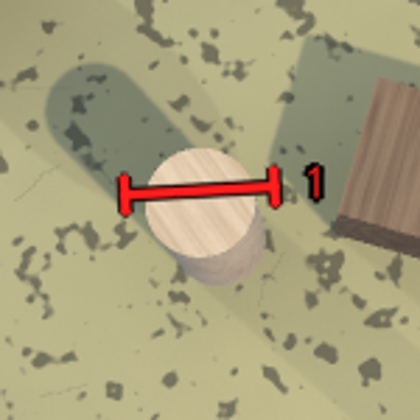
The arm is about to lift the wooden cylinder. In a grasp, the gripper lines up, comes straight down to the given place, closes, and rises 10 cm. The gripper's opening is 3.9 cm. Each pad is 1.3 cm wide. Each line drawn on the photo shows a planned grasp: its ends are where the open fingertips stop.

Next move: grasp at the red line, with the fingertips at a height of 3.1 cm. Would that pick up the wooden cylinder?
Yes.
